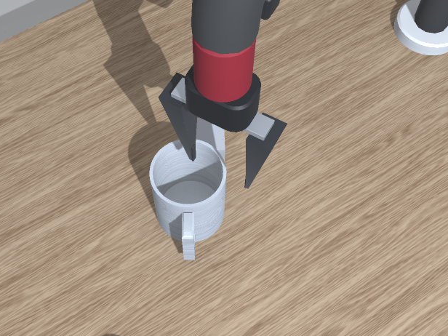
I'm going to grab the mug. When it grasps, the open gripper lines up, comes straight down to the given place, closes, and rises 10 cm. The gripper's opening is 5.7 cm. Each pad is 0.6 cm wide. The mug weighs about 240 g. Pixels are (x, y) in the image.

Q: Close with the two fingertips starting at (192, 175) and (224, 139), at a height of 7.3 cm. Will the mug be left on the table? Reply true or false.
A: false
